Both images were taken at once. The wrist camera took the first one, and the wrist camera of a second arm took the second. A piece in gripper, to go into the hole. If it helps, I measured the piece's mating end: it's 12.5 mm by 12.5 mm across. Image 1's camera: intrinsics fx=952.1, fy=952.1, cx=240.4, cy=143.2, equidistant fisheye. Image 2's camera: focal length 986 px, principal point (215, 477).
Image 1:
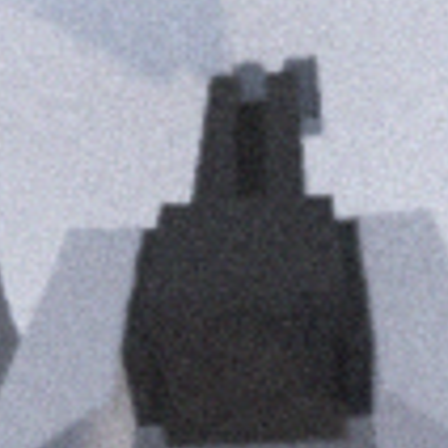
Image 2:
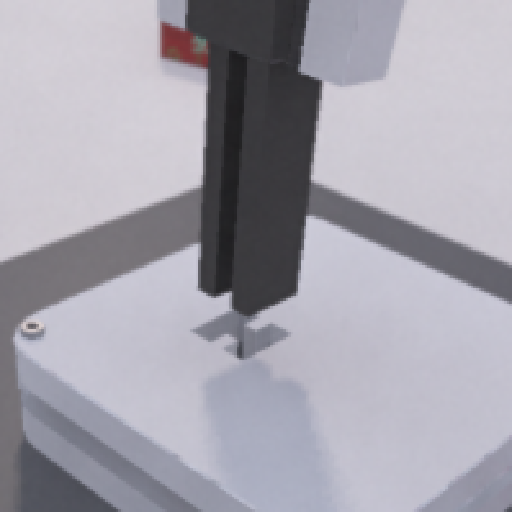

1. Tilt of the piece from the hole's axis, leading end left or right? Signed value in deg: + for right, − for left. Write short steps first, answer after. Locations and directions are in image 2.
Leading end at (247, 293)
30 mm back along its center line: (261, 124)
If it were straight, that would be at (259, 124)
The difference has a component of 1.5 px right
At about 6.38 px/mm, that's 1.5 / 6.38 = 0.2 mm
Its rear end leans asin(0.2 / 30) = 0° that way
=> 0
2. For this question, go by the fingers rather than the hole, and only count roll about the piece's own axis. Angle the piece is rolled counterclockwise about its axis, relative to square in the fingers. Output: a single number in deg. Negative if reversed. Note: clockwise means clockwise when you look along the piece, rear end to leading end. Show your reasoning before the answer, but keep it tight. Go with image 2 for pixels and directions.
Across its leading end, its midline runs from (222, 280) to (272, 307)
Square in the fingers, that would run from (222, 280) to (272, 307)
So it's rolled about 0°
=> 0
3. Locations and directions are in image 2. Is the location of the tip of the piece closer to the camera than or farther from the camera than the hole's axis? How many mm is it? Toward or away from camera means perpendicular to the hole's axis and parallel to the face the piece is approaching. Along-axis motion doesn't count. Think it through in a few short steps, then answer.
Image 2: leading end at (247, 293), hole at (241, 332)
Image 1: leading end at (256, 111), hole at (277, 100)
Let g be the gap along the axis, d the offset away from image 2's camera, and s the offset to the right in image 2
s ≈ 0.5 mm
In image 2 it looks 6.8 mm out along the axis: 0.85 g + 0.53 d = 6.8
In image 1 it looks -3.2 mm across the axis (right is positive): 0.7 d - 0.71 s = -3.2
Solving: g = 10.5 mm, d = -4.1 mm
=> 4.1 mm closer
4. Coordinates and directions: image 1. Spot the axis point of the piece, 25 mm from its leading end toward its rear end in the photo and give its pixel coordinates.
(254, 190)
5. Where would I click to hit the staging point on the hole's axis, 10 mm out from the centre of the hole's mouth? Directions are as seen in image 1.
(278, 125)
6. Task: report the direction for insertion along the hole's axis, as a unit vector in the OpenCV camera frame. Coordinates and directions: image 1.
[0.02, -0.41, 0.91]
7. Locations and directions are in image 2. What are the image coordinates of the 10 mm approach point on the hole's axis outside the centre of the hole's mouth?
(244, 284)
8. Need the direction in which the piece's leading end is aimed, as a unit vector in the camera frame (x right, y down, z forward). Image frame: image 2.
[-0.05, 0.77, 0.64]
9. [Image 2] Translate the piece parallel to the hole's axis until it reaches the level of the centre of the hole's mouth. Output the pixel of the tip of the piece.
(243, 344)
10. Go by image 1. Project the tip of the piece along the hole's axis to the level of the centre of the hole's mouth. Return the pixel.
(256, 86)
